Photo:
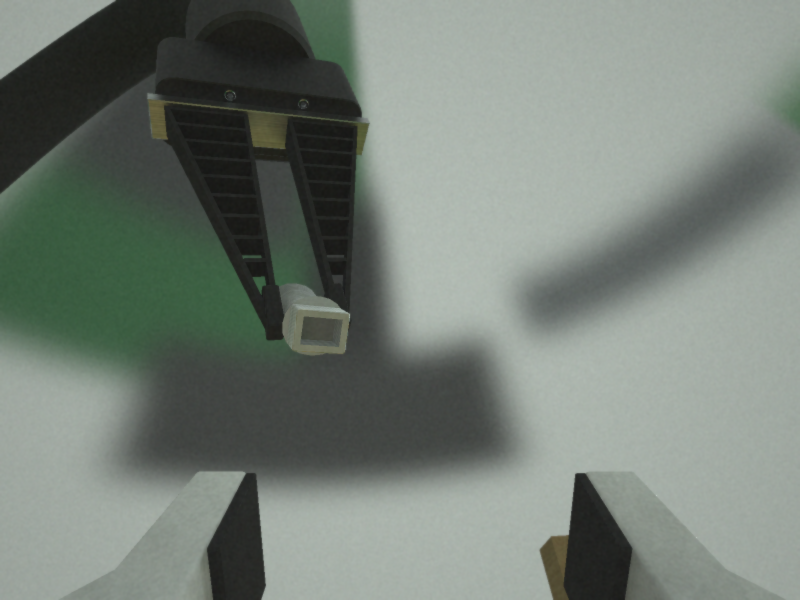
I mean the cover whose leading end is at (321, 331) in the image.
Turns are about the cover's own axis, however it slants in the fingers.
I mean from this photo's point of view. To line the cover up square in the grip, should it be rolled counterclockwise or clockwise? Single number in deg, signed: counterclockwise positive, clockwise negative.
8
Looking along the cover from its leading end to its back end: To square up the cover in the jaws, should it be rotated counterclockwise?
Yes
